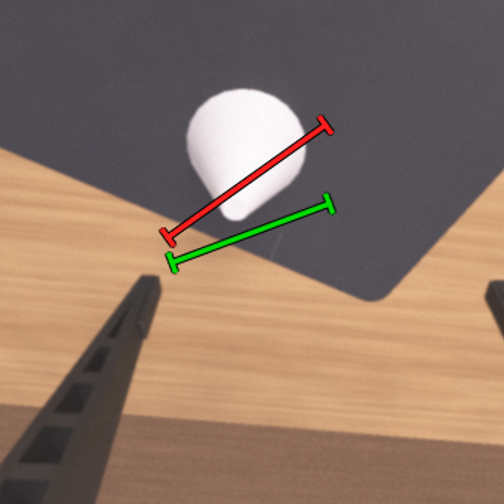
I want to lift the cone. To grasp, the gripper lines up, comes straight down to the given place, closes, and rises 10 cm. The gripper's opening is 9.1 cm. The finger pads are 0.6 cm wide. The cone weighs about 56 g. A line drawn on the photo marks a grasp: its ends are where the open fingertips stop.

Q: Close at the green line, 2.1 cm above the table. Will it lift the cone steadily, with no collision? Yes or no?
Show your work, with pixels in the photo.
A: Open fingertips: (171, 262) and (329, 203)
Way in: clear.
Between the pads: nothing. They close 1.1 cm to the side of it.
Answer: No
